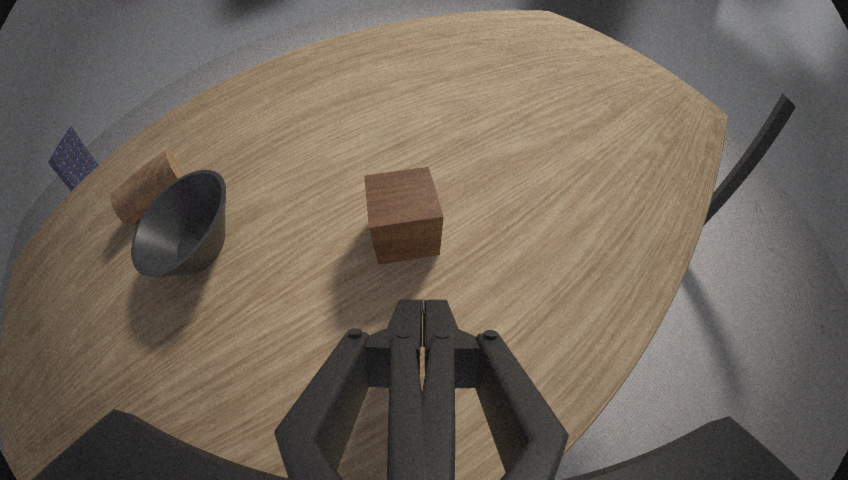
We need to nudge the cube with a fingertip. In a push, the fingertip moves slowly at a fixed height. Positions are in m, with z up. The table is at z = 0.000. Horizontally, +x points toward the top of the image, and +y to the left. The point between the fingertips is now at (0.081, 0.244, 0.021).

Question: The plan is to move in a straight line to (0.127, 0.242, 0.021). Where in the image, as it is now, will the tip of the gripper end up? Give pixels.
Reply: (428, 228)

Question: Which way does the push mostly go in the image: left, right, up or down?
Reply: up

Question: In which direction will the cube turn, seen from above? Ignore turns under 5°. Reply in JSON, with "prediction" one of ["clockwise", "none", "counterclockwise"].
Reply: {"prediction": "counterclockwise"}
